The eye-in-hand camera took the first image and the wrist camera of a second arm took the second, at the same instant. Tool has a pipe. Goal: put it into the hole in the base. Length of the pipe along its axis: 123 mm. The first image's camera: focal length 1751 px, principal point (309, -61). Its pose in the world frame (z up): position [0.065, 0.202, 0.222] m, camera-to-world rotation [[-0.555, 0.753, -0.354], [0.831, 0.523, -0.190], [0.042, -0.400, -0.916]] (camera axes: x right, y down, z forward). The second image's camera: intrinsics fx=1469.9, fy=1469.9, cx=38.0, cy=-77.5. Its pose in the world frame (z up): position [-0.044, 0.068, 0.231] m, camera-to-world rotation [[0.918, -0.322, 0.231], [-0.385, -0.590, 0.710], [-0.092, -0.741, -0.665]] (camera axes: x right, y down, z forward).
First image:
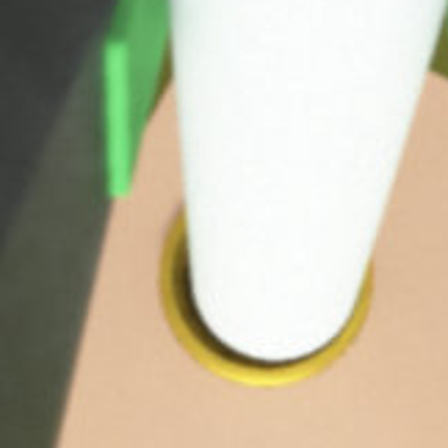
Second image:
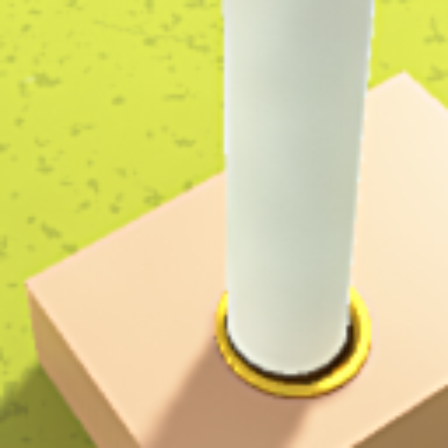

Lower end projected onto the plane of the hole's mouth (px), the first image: (275, 274)
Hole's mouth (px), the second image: (292, 324)
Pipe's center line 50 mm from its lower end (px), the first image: (289, 145)
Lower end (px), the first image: (275, 274)
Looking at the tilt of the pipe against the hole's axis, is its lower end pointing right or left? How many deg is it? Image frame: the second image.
0.0 degrees
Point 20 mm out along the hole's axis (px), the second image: (295, 249)
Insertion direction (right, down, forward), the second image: [0.09, 0.74, 0.67]
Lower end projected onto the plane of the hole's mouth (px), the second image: (286, 321)
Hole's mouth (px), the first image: (266, 274)
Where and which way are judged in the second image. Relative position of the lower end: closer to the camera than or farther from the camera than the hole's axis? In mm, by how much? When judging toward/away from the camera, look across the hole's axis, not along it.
Farther, 0.4 mm
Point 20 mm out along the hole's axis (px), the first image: (270, 230)
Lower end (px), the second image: (286, 320)
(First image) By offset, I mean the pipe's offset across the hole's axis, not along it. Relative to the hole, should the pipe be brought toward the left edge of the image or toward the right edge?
It should be brought toward the left edge.
